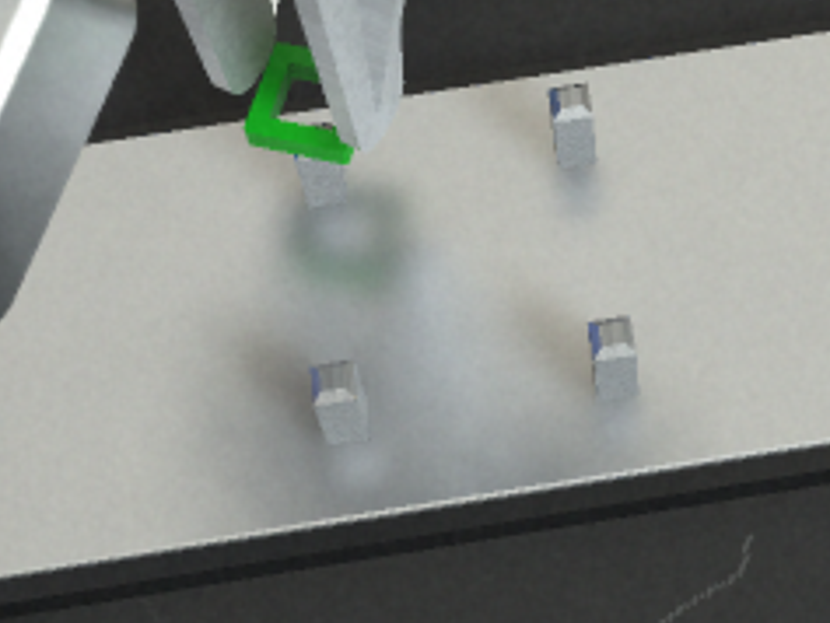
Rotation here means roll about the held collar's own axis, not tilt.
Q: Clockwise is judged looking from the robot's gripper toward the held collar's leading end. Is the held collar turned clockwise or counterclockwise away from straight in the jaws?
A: counterclockwise
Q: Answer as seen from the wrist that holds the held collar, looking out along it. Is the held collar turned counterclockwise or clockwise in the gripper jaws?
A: counterclockwise
